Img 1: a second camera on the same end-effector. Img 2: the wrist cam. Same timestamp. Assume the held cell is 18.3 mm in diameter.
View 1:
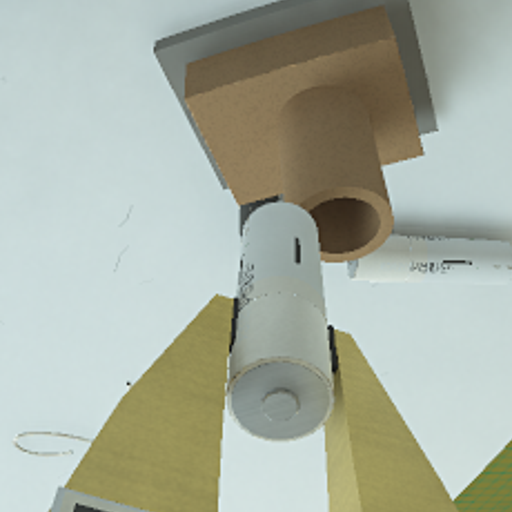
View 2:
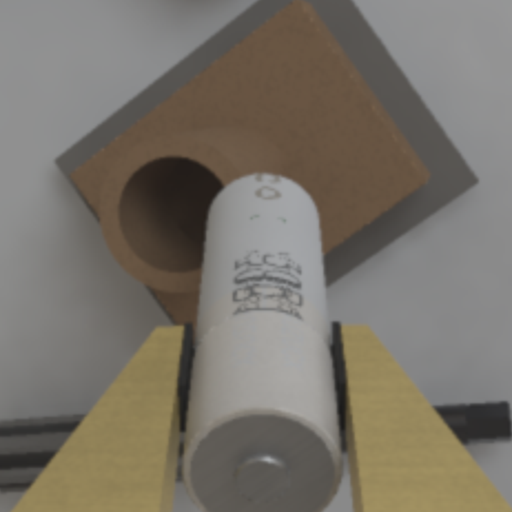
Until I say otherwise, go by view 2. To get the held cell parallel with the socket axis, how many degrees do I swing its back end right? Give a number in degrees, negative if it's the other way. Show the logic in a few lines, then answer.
Tip at [263, 224]
50 mm back along its center line: [262, 398]
If it were straight, that would be at [186, 278]
The difference has a component of 68.8 px right
At about 7.94 px/mm, that's 68.8 / 7.94 = 8.7 mm
Its back end leans asin(8.7 / 50) = 10° that way, so its tip points left
So: -10
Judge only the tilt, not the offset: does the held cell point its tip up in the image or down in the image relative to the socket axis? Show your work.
Tip at [263, 224]
50 mm back along its center line: [262, 398]
If it were straight, that would be at [186, 278]
The difference has a component of 124.0 px down in the image
At about 7.9 px/mm, that's 124.0 / 7.9 = 15.7 mm
Its back end leans asin(15.7 / 50) = 18° that way, so its tip points up in the image
So: up
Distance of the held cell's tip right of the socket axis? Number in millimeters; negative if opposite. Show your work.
Tip at [263, 224], socket at [175, 215]
Gap along the axis ≈ 7.8 mm
Pushed straight in, it lands at [271, 218]
Its miss has a component of 96.8 px right
Scale that way ≈ 5.67 px/mm
Offset = 96.8 / 5.67 = 17.1 mm
So: 17.1
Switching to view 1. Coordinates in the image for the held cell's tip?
[280, 236]
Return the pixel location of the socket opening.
[340, 226]
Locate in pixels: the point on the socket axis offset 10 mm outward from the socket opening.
[345, 255]
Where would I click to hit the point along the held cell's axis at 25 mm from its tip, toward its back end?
[280, 286]
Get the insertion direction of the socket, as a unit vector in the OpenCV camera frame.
[-0.08, -0.76, 0.64]
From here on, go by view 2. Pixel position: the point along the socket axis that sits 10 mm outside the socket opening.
[159, 222]
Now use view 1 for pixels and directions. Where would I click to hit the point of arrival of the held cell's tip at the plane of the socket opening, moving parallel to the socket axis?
[277, 213]
